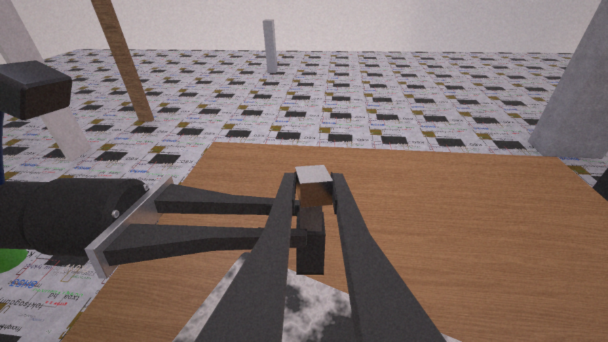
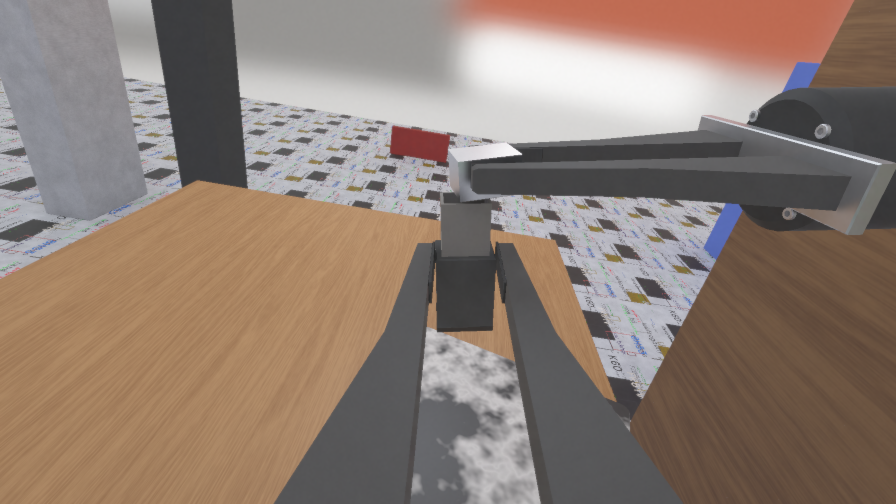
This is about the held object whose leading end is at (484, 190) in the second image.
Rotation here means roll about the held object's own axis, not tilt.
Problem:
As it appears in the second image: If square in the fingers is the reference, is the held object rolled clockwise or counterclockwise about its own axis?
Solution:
counterclockwise

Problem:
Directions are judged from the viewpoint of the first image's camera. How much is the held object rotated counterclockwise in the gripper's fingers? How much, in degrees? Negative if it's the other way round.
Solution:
+9

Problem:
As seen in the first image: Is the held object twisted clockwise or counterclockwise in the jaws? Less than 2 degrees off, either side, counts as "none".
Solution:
counterclockwise

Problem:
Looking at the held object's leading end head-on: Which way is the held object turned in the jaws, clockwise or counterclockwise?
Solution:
clockwise
